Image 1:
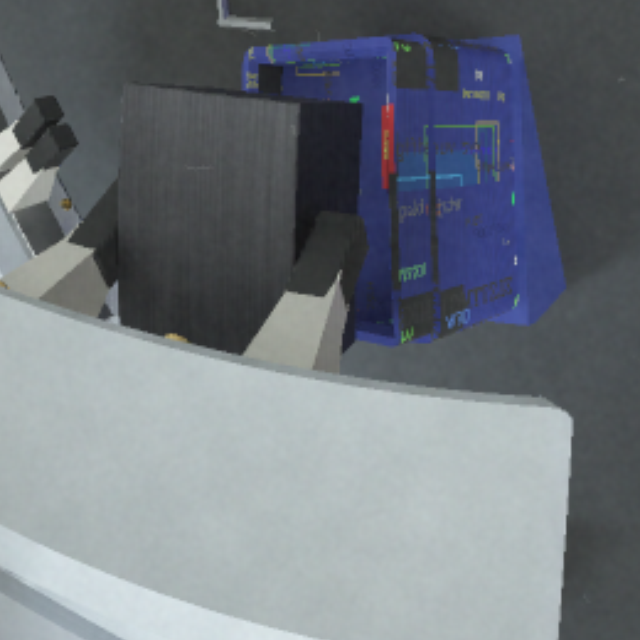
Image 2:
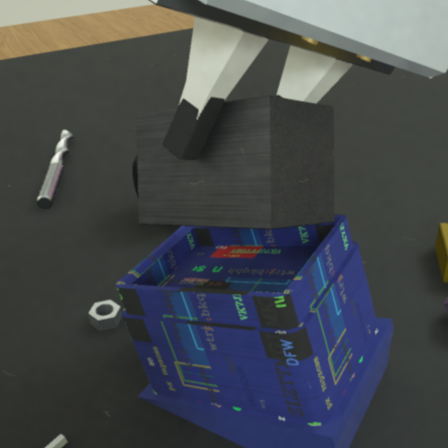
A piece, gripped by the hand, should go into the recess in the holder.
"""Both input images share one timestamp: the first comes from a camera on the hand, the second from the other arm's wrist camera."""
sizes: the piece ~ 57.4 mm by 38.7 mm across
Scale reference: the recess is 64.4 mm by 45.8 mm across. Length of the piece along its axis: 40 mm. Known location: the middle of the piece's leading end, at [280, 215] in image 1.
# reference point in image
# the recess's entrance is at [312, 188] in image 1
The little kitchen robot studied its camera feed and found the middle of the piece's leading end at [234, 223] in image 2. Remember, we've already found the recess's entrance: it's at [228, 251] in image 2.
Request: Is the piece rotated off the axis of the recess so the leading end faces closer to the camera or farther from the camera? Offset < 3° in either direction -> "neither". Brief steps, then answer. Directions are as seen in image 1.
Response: If it were straight, the piece would be seen about 48° from end-on
It's seen about 25° from end-on
Its back end leans 48 - 25 = 23° closer to the camera, so its leading end points farther from the camera
Answer: farther
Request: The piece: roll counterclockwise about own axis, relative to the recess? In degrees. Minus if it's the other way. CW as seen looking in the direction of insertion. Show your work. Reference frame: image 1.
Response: Across its leading end, its midline runs from [278, 328] to [285, 95]
Matched to the recess, that would run from [288, 329] to [276, 94]
So it's rolled about 5° clockwise
Answer: -5
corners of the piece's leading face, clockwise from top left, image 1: [214, 87], [363, 102], [355, 341], [208, 313]
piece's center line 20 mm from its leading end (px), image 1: [243, 227]
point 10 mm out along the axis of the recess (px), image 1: [282, 190]
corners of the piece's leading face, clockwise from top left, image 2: [138, 224], [207, 218], [334, 222], [271, 229]
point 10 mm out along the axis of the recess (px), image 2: [221, 227]
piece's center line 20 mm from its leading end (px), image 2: [233, 166]
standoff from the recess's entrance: 11.2 mm
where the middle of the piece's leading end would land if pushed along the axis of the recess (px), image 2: [243, 250]
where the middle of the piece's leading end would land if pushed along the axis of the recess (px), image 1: [313, 212]
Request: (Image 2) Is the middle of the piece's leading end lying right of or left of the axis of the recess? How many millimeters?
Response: 4.9 mm right
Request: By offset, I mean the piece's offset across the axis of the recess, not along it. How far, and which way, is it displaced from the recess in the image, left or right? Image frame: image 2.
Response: 4.9 mm right
